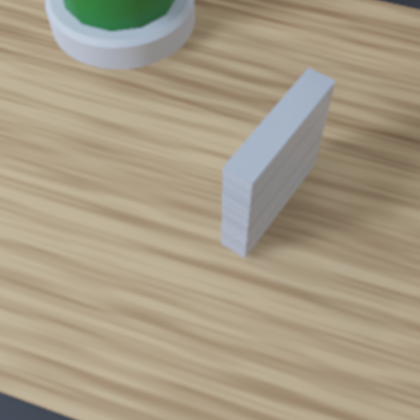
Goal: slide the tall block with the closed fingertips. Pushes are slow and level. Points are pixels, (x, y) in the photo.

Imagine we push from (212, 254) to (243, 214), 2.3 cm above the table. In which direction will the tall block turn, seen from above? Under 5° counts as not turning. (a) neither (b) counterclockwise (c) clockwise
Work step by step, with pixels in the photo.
In the photo, it goes mostly up.
The center of mass is at (275, 165). Projected to the push's height, it's at (274, 176).
The push's line passes through the center of mass.
Pushing up, through the center of mass, slides it with almost no turn.
Answer: a
